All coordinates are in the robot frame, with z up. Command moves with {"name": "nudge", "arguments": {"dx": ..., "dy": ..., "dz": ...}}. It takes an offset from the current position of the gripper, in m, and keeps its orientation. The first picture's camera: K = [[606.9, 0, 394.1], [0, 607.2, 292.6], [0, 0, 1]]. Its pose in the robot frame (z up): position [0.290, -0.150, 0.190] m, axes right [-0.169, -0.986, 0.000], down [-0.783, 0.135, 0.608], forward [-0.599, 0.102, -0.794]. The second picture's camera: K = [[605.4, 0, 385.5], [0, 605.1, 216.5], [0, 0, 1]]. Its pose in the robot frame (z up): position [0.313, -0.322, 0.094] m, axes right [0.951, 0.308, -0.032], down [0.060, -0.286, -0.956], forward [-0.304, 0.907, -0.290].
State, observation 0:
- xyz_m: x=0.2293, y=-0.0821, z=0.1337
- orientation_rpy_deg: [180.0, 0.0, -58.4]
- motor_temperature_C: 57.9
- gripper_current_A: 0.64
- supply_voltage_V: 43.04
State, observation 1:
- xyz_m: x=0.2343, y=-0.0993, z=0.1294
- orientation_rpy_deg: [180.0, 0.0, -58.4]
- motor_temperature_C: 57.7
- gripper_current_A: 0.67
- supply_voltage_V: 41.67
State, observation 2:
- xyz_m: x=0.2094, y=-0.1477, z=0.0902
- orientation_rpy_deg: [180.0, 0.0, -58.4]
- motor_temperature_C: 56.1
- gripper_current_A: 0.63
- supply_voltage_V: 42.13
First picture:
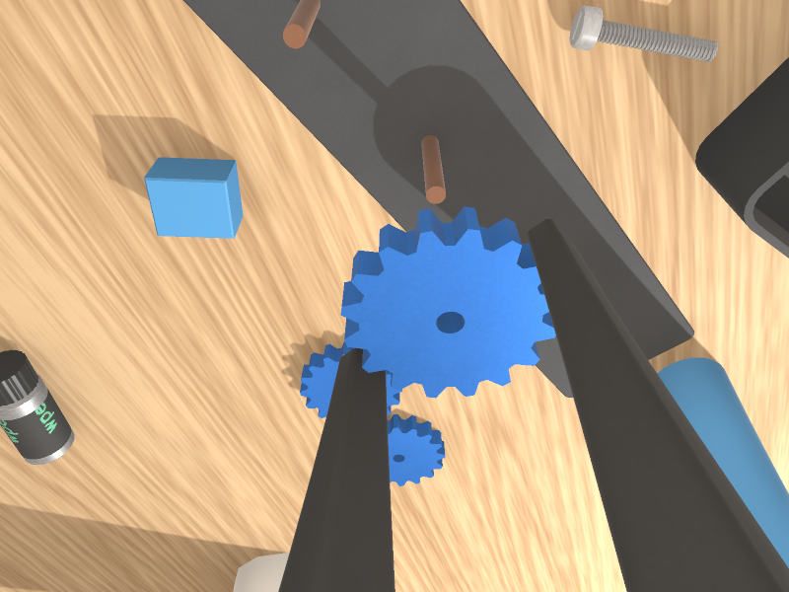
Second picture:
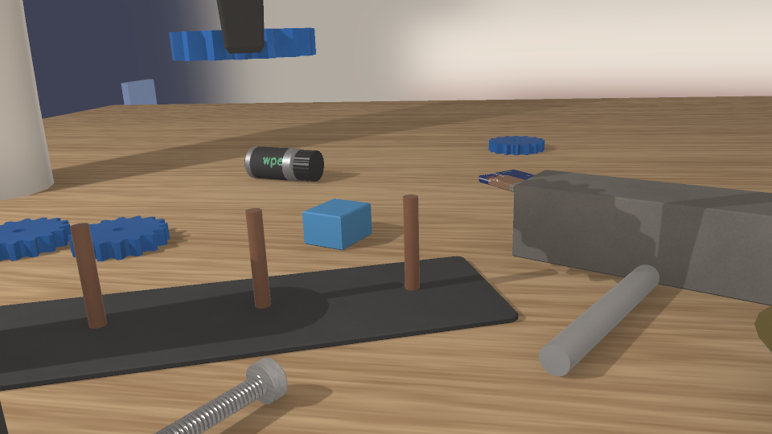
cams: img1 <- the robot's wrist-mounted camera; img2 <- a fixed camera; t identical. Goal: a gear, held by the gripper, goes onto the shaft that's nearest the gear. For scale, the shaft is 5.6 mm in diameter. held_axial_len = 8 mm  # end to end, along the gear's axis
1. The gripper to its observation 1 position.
{"name": "nudge", "arguments": {"dx": 0.0249, "dy": 0.0484, "dz": 0.0392}}
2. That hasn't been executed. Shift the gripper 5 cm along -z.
{"name": "nudge", "arguments": {"dx": 0.0000, "dy": 0.0000, "dz": -0.0500}}
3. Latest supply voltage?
42.13 V
